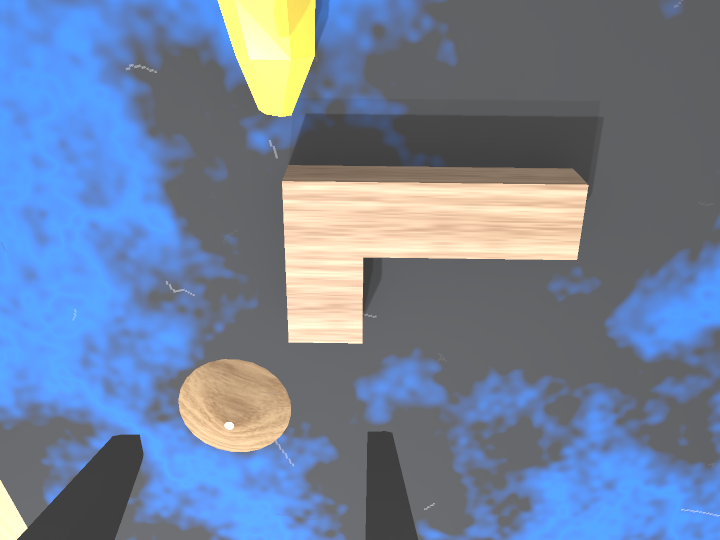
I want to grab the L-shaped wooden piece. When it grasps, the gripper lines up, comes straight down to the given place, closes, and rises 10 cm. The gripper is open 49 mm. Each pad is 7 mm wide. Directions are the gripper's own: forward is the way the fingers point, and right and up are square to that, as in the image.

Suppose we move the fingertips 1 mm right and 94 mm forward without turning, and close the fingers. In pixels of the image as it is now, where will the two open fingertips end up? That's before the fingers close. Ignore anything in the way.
(229, 266) and (372, 263)

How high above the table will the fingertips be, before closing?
7 mm

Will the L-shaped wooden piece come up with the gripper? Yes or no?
Yes

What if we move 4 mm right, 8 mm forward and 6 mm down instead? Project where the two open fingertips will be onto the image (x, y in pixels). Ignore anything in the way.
(174, 440) and (386, 437)

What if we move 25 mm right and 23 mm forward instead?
(269, 383) and (469, 380)
